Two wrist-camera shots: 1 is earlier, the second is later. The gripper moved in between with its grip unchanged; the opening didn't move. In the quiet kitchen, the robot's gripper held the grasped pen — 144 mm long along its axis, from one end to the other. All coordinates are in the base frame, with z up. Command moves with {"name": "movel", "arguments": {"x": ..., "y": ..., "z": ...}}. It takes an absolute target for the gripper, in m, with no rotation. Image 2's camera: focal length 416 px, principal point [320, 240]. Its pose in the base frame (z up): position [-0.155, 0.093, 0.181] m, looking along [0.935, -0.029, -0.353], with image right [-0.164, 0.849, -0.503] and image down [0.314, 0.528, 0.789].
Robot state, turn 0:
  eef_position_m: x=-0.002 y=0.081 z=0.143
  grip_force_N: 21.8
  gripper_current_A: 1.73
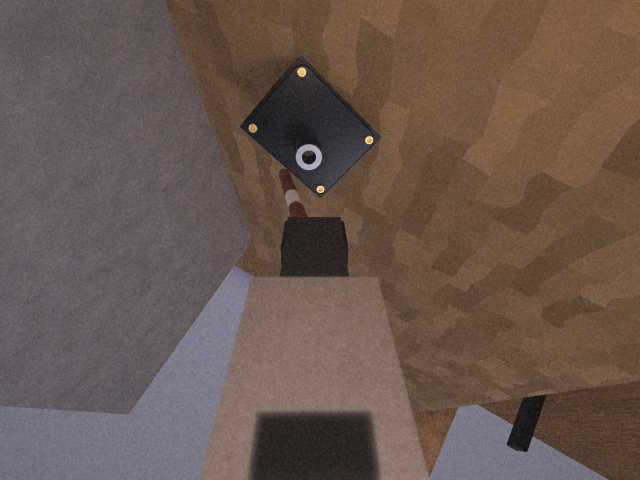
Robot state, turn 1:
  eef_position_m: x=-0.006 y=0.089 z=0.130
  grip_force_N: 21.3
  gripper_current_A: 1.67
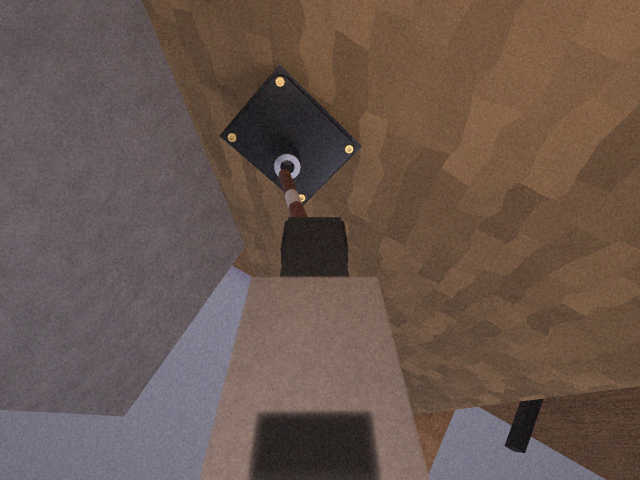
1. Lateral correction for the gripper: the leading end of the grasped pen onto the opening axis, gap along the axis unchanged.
{"name": "movel", "arguments": {"x": -0.006, "y": 0.092, "z": 0.128}}
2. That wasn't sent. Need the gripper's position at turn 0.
x=-0.002 y=0.081 z=0.143
